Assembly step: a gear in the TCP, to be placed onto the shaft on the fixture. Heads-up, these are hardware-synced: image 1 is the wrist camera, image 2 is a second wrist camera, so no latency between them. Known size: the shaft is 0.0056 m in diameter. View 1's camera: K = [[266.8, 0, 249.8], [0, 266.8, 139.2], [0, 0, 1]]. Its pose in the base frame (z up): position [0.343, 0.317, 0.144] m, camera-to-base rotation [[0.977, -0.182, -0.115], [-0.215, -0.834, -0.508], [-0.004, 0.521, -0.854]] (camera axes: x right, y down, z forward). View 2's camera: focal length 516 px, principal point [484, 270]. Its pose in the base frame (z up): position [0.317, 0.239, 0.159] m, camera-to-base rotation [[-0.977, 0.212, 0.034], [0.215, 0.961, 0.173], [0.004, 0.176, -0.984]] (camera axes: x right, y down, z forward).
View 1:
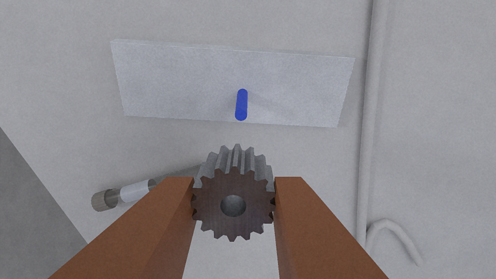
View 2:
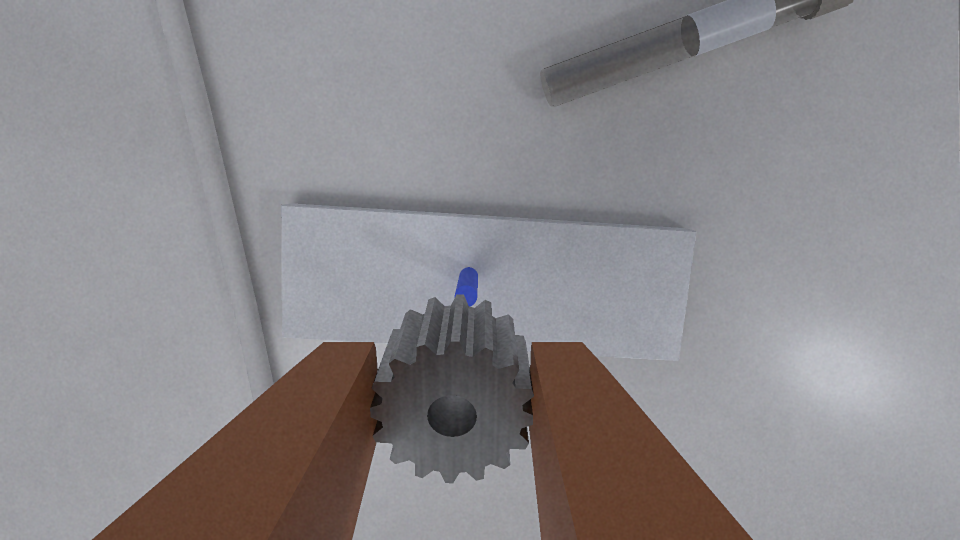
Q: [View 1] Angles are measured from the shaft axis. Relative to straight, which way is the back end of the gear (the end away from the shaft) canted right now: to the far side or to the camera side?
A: Camera side
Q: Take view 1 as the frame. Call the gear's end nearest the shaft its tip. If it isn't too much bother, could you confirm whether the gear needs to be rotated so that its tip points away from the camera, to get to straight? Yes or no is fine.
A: No
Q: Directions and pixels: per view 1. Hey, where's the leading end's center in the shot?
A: [236, 177]
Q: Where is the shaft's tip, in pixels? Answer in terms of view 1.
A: [240, 115]
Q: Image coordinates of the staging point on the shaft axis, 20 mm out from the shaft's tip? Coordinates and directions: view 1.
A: [239, 138]
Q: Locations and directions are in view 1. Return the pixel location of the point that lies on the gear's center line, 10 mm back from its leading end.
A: [234, 195]
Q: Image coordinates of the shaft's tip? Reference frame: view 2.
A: [466, 296]
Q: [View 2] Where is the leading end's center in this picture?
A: [457, 359]
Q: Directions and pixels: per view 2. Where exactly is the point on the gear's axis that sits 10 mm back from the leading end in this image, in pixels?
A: [454, 394]
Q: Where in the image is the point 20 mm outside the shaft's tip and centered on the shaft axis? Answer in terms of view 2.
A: [463, 318]
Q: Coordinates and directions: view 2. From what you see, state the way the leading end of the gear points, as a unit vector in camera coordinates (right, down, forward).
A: [0.00, -0.35, 0.94]
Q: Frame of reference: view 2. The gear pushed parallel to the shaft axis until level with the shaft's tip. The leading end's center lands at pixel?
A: [465, 297]
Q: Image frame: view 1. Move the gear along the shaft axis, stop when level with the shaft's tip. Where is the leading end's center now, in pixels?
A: [240, 114]
